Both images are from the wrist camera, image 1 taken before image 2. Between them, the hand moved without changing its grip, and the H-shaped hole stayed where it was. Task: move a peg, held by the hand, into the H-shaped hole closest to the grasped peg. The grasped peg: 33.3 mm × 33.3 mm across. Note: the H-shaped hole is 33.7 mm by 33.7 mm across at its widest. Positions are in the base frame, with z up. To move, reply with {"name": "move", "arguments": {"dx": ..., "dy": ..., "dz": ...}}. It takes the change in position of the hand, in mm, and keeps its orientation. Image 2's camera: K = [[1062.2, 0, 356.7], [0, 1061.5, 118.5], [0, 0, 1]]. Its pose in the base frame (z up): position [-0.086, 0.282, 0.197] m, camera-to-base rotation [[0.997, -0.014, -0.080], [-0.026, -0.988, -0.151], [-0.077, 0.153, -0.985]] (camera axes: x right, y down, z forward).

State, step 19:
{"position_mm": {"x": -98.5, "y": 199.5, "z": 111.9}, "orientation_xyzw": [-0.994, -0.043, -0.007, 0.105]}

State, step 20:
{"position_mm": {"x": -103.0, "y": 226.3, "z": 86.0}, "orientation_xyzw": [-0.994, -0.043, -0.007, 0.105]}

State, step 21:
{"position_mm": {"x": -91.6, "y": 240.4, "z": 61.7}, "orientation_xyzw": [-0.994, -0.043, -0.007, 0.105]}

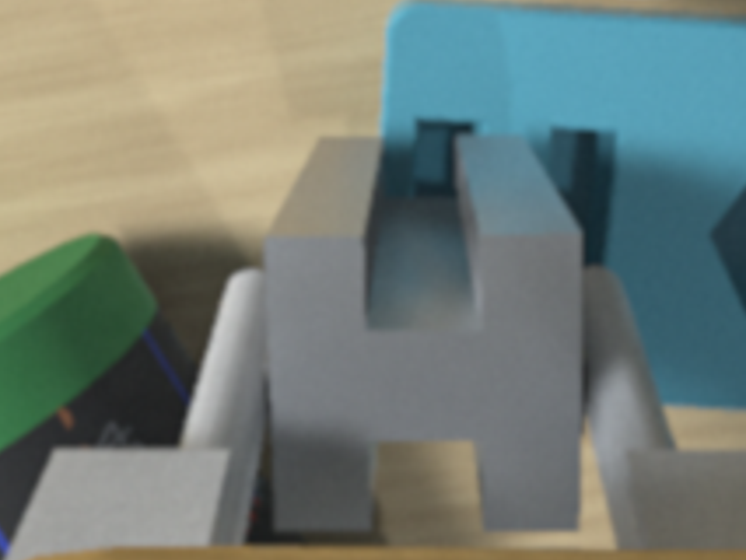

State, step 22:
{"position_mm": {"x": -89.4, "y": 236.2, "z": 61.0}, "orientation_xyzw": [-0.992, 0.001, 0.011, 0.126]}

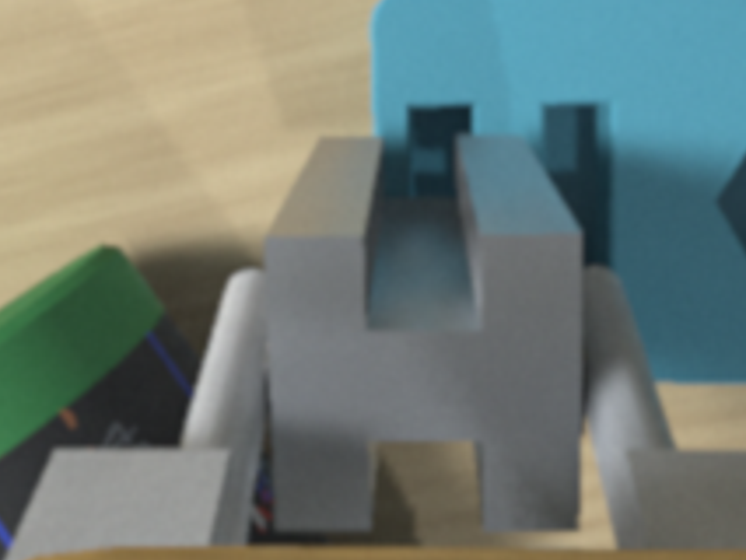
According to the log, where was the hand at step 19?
{"x": -98.5, "y": 199.5, "z": 111.9}
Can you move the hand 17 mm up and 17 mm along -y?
{"name": "move", "arguments": {"dx": 0.0, "dy": -17.0, "dz": 17.0}}
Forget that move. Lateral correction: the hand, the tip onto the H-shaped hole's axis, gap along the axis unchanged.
{"name": "move", "arguments": {"dx": 15.1, "dy": 3.9, "dz": 0.0}}
